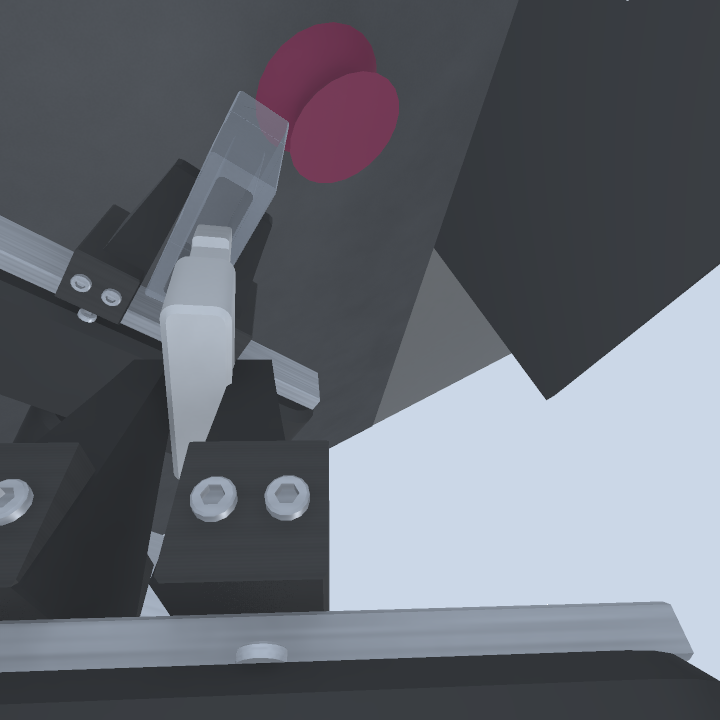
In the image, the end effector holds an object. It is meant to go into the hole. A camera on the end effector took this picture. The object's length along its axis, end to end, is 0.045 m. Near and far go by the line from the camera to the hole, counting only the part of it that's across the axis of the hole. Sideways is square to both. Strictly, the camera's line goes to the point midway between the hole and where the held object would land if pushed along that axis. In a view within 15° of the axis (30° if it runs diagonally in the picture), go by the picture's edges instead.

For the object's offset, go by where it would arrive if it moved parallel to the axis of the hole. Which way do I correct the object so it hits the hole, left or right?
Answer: left
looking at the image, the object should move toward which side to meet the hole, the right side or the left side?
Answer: the left side
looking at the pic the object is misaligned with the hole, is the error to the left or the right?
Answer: to the right
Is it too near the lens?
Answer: No
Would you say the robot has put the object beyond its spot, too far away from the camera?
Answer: Yes
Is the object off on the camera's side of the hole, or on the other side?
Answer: the other side
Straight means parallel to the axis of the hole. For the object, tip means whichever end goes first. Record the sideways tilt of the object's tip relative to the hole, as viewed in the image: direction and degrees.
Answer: Left, 4°
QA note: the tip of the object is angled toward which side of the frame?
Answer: Left
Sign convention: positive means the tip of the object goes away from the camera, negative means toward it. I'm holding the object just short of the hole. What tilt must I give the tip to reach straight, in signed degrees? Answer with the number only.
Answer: -10
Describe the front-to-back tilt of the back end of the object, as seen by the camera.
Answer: Leaning toward the camera
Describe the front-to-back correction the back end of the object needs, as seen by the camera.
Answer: Leaning away from the camera
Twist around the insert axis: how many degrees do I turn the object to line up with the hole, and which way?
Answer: 25°, clockwise
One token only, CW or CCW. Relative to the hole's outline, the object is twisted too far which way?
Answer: CCW
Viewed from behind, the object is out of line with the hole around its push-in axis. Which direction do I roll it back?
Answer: Clockwise
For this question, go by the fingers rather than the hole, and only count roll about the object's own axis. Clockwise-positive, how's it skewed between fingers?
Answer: +7°
